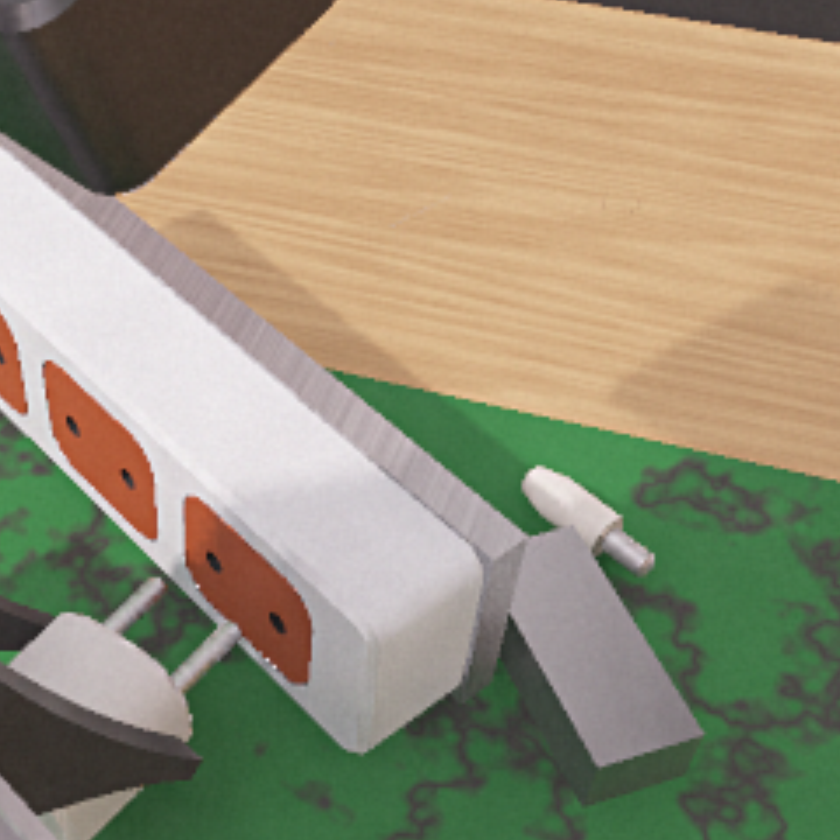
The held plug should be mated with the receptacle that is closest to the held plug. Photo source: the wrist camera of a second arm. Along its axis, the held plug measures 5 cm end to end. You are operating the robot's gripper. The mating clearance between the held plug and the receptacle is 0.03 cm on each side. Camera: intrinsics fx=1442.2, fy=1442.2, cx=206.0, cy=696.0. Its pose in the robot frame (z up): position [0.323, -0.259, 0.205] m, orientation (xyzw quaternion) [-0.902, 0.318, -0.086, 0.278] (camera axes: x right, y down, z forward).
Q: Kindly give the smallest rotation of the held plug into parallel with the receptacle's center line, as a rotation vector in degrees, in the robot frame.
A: [0, 4, -10]
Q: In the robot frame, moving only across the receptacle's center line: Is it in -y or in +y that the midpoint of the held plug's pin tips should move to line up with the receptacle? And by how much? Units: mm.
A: 2.5 mm -y
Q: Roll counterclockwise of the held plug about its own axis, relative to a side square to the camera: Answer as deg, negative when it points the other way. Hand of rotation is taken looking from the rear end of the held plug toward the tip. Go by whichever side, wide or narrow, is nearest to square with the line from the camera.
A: +35
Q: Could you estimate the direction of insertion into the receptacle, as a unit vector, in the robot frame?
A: [1.00, 0.00, 0.00]
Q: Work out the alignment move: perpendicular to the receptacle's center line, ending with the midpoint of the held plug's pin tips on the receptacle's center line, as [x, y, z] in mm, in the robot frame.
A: [0.0, -2.5, -1.3]
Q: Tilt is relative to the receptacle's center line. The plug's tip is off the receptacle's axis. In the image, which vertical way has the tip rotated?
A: Up
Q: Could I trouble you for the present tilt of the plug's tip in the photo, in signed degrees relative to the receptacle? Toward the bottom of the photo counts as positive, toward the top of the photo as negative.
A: -11°
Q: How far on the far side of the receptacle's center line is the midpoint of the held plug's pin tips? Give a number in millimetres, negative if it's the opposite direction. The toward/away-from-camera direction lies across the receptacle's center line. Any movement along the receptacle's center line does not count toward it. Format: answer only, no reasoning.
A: +0.2
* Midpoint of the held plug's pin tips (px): (197, 605)
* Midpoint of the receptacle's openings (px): (245, 592)
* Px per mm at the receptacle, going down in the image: 5.3
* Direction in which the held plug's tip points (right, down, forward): [0.66, -0.67, 0.35]
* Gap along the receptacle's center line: 9.6 mm
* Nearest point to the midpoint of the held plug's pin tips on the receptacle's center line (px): (205, 617)
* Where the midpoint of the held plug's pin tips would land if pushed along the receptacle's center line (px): (236, 579)
